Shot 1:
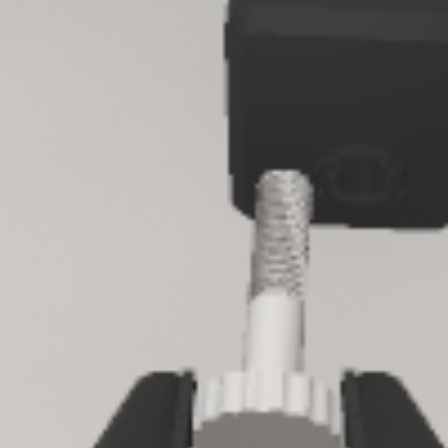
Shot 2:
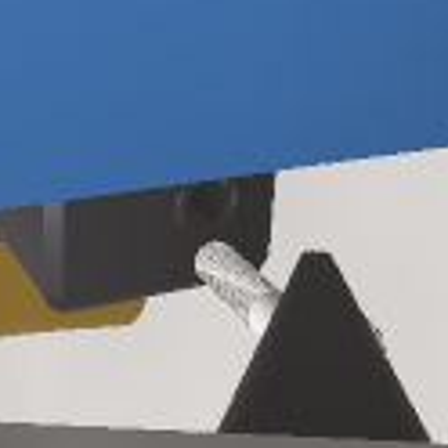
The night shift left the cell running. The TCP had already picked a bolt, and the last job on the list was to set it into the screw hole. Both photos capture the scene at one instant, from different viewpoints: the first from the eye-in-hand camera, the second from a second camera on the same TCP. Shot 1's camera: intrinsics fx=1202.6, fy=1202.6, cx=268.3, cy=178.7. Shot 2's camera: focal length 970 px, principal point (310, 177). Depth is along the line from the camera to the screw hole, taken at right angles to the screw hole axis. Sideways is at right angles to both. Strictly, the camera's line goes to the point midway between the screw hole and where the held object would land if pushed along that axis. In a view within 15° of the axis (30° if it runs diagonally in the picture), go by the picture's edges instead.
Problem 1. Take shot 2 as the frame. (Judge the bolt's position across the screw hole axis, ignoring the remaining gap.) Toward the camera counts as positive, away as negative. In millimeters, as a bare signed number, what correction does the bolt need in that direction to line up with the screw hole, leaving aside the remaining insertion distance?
6

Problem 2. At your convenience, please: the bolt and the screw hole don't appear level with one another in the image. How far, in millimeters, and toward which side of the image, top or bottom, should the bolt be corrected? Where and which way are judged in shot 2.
Toward the top, 6 mm

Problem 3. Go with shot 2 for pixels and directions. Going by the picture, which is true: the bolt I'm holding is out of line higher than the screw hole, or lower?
lower
